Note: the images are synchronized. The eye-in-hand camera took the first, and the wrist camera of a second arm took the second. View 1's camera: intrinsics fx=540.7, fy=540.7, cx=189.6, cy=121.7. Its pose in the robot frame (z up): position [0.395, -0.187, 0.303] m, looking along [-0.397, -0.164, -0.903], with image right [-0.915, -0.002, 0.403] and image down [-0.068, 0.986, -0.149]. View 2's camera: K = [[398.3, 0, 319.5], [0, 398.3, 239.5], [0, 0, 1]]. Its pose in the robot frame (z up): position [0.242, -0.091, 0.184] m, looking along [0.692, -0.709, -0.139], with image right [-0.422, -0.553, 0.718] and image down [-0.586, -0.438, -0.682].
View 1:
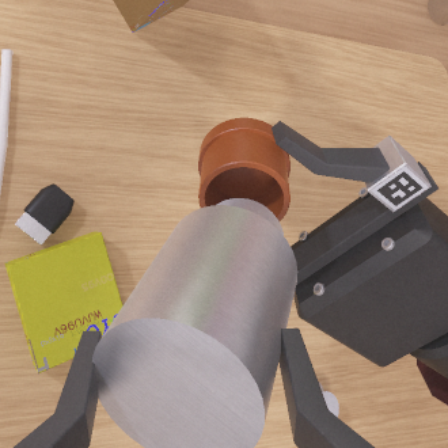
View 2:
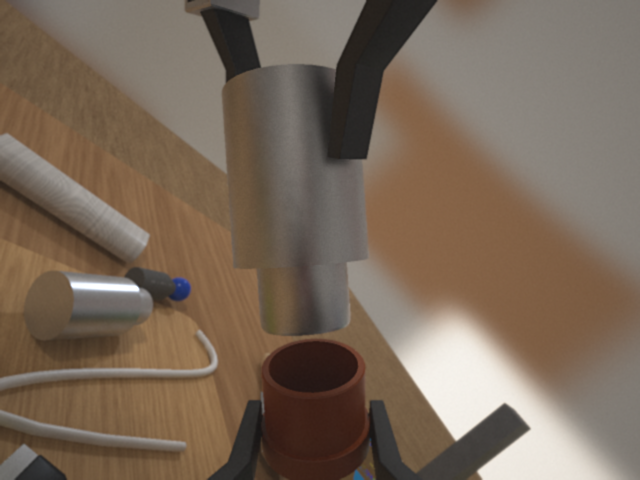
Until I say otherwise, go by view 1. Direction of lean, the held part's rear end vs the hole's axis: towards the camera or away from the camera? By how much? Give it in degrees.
towards, 10°
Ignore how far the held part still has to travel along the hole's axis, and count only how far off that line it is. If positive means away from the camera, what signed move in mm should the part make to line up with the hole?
-2.4 mm
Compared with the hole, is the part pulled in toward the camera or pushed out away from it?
Pushed out
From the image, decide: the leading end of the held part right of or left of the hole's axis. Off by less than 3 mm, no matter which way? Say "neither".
neither
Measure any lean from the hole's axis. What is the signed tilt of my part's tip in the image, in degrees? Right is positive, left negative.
13°
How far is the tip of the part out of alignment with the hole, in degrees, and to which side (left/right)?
13 degrees, right
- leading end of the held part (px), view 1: (244, 232)
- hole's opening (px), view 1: (244, 199)
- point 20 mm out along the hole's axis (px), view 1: (244, 240)
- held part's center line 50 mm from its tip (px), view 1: (197, 340)
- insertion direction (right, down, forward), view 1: [0.09, -0.49, 0.87]
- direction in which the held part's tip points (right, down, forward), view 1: [0.31, -0.33, 0.89]
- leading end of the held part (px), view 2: (306, 325)
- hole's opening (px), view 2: (313, 364)
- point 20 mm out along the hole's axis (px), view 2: (311, 302)
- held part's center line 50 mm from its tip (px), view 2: (294, 151)
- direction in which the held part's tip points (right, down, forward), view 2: [0.07, 1.00, 0.00]
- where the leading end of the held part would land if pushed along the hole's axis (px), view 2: (307, 367)
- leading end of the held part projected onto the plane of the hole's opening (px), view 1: (244, 205)
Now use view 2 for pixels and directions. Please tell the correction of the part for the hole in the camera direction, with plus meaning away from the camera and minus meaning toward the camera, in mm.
+1.7 mm
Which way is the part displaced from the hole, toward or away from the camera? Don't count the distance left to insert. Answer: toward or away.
toward
